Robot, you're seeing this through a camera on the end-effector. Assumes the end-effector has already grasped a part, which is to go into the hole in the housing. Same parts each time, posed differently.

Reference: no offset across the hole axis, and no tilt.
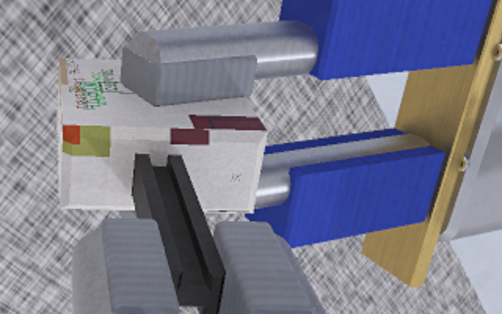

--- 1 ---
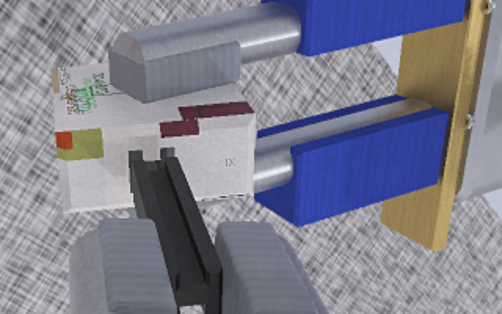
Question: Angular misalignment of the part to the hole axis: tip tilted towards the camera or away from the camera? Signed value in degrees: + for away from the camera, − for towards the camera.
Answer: 0
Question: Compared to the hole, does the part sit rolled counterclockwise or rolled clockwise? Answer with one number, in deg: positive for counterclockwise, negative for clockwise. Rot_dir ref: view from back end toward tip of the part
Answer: 0
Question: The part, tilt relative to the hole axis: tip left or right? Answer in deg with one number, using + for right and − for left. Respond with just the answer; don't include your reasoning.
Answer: 0
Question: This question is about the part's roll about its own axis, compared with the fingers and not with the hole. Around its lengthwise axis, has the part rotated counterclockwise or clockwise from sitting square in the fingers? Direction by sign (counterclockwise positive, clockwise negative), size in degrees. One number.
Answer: 7
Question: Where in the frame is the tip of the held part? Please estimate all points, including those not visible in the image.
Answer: (154, 178)
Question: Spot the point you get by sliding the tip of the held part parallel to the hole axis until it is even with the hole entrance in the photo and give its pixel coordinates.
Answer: (152, 170)

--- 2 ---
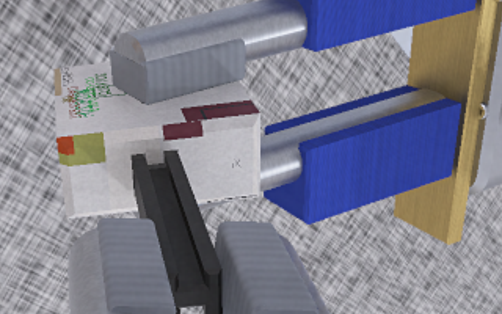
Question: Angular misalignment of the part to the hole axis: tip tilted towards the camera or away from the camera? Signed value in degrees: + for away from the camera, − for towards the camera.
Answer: 0
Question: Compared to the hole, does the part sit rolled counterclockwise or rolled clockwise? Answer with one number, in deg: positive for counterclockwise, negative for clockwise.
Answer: 0
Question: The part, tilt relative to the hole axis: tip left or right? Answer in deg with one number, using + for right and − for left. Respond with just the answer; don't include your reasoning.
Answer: 0
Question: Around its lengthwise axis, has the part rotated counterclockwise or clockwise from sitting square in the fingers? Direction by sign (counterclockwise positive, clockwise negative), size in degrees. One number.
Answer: 9
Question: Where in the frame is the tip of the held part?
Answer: (156, 176)
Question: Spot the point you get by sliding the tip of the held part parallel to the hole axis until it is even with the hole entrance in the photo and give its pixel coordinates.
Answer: (155, 173)

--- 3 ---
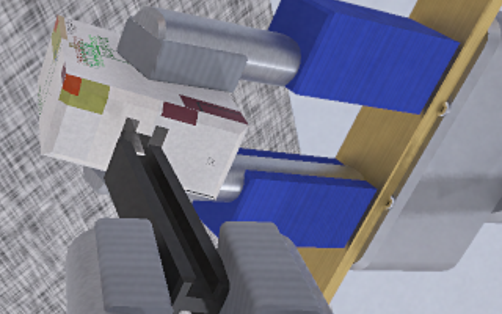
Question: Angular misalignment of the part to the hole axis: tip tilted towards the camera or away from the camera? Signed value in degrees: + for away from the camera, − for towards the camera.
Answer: -7
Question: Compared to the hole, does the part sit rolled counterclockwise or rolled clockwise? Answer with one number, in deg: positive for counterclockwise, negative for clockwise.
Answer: 1
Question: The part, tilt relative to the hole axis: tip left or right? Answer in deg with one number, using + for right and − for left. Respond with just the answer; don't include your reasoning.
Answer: -5
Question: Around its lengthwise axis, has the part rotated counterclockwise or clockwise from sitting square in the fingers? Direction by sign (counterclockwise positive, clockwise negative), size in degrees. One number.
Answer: -14
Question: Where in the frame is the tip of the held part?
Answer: (131, 160)
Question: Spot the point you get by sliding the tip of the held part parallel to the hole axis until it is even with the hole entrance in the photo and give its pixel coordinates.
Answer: (125, 139)
